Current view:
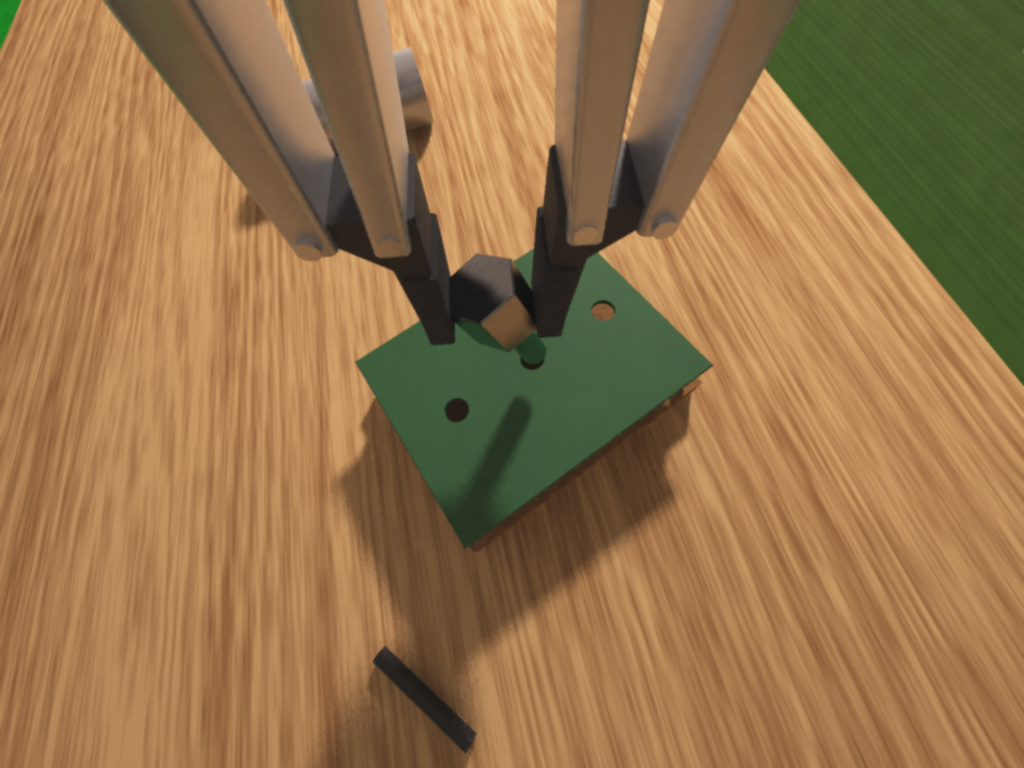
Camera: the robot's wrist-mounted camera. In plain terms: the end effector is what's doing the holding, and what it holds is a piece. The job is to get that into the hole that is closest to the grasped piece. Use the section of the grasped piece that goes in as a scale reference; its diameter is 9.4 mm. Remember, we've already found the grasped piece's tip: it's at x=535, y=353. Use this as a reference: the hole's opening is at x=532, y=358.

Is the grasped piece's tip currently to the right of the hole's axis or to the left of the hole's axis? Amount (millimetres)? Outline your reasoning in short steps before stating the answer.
Tip at x=535, y=353, hole at x=532, y=358
Gap along the axis ≈ 11.0 mm
Pushed straight in, it lands at x=536, y=365
Its miss has a component of 3.3 px to the right
Scale that way ≈ 2.5 px/mm
Offset = 3.3 / 2.5 = 1.3 mm
So: Right, 1.3 mm
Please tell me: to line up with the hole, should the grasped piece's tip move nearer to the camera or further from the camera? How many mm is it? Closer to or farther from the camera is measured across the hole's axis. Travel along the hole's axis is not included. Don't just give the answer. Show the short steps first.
Tip at x=535, y=353, hole at x=532, y=358
Gap along the axis ≈ 11.0 mm
Pushed straight in, it lands at x=536, y=365
Its miss has a component of 6.8 px nearer to the camera
Scale that way ≈ 2.28 px/mm
Offset = 6.8 / 2.28 = 3.0 mm
So: Further, 3.0 mm
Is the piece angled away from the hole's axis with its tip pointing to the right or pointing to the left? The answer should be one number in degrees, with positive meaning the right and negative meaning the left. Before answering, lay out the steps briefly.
Tip at x=535, y=353
30 mm back along its center line: x=503, y=316
If it were straight, that would be at x=531, y=310
The difference has a component of 28.1 px to the left
At about 3.31 px/mm, that's 28.1 / 3.31 = 8.5 mm
Its top leans asin(8.5 / 30) = 16° that way, so its tip points to the right
So: 16
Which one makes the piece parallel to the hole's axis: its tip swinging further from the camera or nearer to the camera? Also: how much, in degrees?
Nearer, 1°
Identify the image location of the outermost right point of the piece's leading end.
x=545, y=350
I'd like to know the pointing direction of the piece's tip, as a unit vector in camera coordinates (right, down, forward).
[0.37, 0.30, 0.88]
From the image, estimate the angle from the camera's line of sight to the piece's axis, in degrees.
29°
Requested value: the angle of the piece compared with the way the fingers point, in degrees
22°
